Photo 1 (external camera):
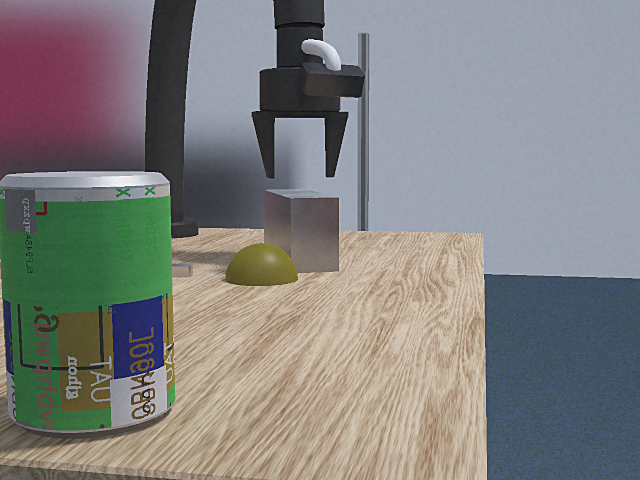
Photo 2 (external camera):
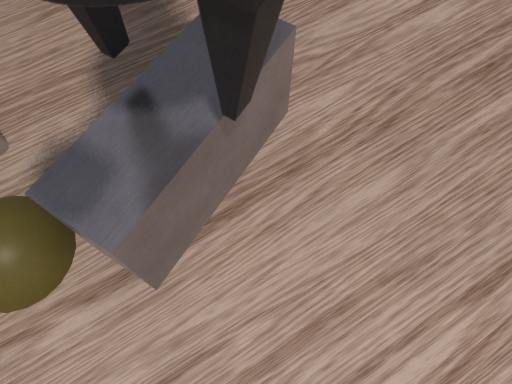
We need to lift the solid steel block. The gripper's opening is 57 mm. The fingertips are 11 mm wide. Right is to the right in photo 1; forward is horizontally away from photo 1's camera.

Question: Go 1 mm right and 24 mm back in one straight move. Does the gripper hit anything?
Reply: No
